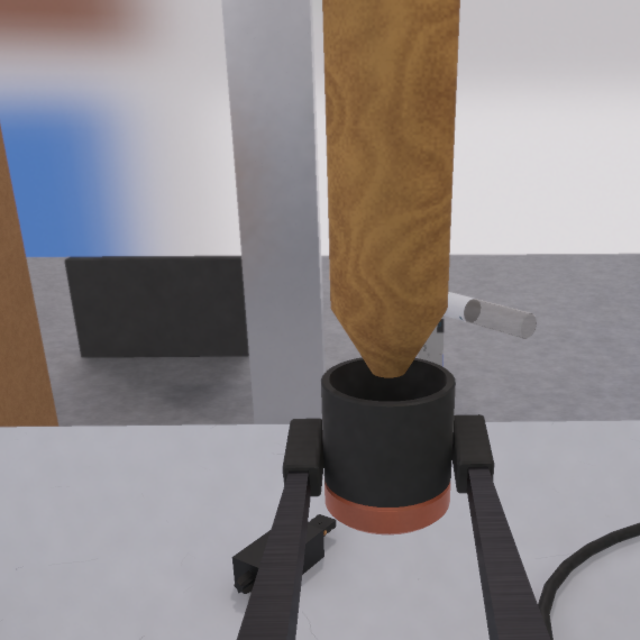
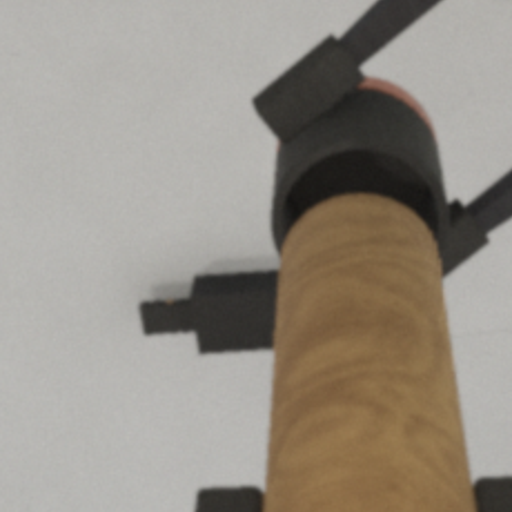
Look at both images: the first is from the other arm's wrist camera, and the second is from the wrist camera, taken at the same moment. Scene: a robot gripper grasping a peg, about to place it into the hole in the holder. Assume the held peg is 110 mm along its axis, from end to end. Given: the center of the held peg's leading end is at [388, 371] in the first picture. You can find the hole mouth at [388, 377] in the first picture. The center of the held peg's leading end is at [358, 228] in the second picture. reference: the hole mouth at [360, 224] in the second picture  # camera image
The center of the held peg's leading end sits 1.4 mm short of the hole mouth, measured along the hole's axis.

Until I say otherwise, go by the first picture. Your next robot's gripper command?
It's lined up and straight, so guide it straight in.
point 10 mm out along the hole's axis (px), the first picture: [388, 337]
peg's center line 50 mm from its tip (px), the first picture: [390, 143]
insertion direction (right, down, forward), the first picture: [0.00, 0.91, 0.40]
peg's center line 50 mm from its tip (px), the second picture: [363, 373]
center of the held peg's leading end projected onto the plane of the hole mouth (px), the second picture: [358, 225]
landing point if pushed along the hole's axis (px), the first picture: [388, 377]

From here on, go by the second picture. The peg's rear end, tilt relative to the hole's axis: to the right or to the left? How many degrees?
0°
